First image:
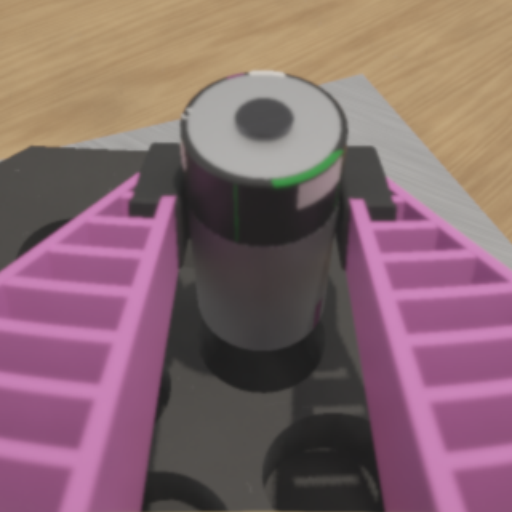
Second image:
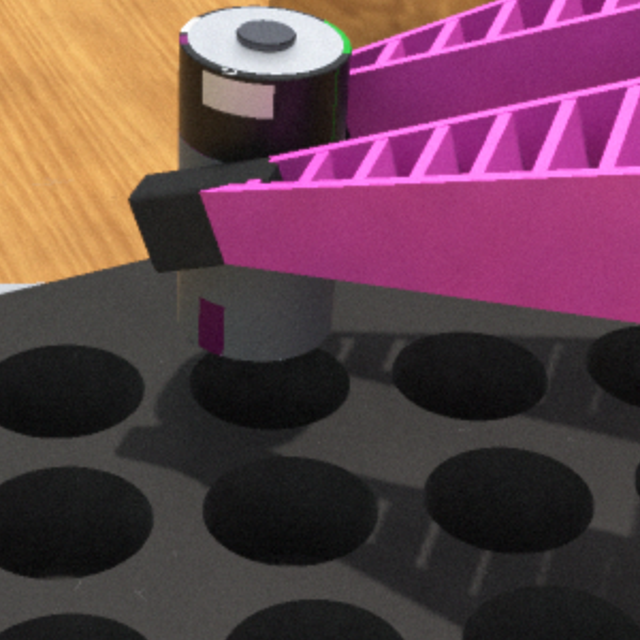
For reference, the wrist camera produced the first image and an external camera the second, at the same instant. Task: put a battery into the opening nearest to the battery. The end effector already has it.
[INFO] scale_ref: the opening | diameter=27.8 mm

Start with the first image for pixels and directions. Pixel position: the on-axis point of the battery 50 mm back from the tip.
(264, 121)
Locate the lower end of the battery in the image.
(261, 297)
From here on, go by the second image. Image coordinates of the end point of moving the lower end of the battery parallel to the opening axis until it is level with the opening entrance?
(254, 379)
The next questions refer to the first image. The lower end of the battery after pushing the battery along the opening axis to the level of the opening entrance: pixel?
(261, 327)
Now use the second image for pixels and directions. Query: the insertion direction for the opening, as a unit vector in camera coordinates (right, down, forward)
[-0.07, 0.77, 0.63]
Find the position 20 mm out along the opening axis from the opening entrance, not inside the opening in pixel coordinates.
(271, 282)
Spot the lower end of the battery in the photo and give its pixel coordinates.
(254, 319)
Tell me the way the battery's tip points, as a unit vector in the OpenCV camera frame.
[-0.10, 0.77, 0.63]
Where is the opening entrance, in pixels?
(270, 382)
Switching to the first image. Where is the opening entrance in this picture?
(261, 337)
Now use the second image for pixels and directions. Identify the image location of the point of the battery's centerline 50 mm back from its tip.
(265, 39)
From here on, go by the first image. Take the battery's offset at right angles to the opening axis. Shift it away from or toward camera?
Toward
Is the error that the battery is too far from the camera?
Yes
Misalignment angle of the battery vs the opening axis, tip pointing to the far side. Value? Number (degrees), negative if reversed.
1.7
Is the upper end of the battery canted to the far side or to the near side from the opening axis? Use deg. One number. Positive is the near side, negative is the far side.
1.7
